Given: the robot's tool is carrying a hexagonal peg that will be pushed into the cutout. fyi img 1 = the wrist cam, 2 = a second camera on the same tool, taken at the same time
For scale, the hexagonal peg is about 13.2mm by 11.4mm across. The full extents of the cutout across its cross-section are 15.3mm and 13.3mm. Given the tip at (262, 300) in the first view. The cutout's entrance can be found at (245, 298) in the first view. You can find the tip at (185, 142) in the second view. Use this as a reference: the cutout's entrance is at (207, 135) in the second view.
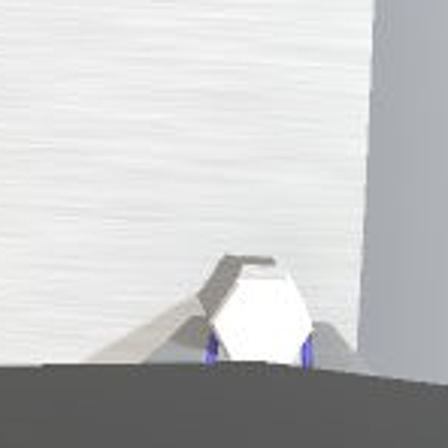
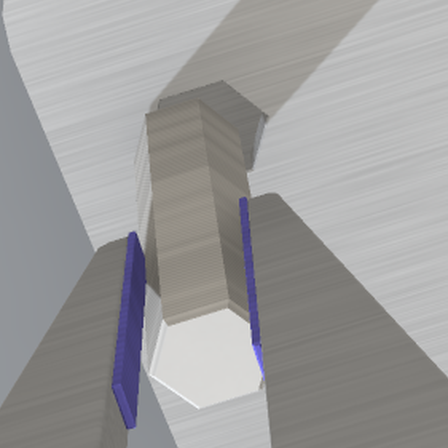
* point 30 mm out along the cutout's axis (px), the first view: (241, 306)
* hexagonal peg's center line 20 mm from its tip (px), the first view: (261, 311)
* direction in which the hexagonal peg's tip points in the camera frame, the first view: [0.02, -0.02, 1.00]
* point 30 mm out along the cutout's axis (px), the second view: (234, 292)
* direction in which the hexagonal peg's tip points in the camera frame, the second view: [-0.08, -0.39, 0.92]
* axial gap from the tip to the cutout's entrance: 0 mm
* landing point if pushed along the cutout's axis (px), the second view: (185, 140)
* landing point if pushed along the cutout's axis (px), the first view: (262, 300)

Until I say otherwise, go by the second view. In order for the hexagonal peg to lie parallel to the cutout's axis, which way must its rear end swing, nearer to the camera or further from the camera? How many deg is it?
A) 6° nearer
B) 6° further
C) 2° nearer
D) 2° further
D

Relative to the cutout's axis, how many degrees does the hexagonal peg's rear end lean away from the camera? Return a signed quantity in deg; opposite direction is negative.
-2

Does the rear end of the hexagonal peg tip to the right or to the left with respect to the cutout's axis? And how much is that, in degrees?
0°

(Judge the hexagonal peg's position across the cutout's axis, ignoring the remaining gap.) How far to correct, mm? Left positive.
-3 mm

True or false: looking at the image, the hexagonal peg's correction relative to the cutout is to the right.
True

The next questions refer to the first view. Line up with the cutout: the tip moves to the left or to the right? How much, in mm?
3 mm left

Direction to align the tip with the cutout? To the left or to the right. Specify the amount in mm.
3 mm left
